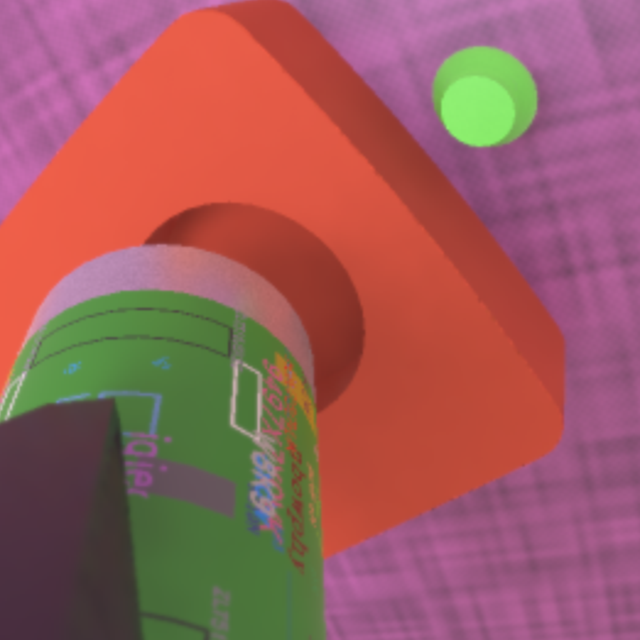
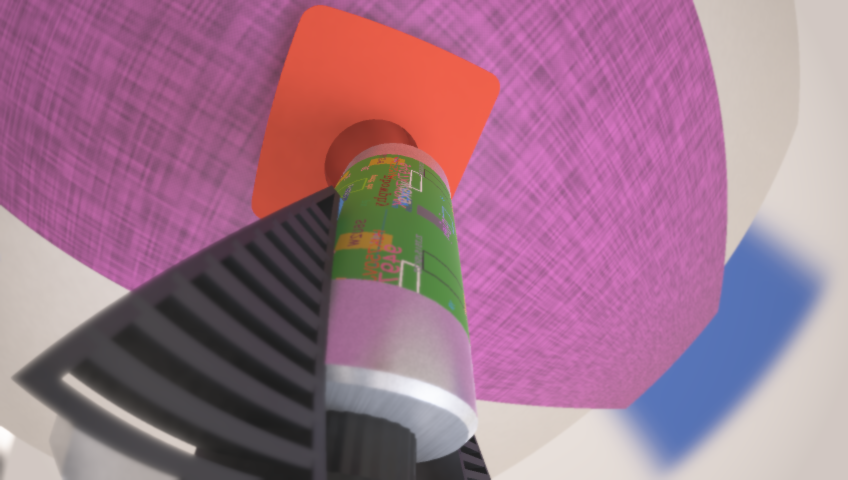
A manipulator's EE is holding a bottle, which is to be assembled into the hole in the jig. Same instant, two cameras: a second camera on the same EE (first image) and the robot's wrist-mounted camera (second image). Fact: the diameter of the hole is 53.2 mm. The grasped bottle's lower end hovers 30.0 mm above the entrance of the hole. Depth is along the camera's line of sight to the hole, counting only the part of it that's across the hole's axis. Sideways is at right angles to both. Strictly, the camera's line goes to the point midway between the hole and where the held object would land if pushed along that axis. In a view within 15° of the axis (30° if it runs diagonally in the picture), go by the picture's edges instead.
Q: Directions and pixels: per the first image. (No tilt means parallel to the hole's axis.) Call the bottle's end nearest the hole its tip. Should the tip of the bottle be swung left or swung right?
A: It should be swung right.
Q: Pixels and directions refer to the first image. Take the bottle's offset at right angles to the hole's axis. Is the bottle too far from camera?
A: No
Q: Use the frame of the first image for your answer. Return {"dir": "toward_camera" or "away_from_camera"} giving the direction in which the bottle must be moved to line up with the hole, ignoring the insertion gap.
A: {"dir": "away_from_camera"}
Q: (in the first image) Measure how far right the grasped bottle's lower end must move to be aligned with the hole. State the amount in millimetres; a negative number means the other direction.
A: +5.2
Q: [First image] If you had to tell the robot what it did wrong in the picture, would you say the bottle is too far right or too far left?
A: I'd say it's too far left.
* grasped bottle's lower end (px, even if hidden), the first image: (169, 365)
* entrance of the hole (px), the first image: (241, 320)
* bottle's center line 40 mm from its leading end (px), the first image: (141, 529)
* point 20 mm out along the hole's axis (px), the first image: (205, 365)
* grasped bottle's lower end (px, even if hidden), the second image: (394, 194)
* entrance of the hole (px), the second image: (373, 167)
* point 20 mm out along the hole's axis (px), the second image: (380, 180)
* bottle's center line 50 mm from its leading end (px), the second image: (382, 261)
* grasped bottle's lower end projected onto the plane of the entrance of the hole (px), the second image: (381, 172)
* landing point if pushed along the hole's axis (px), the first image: (228, 297)
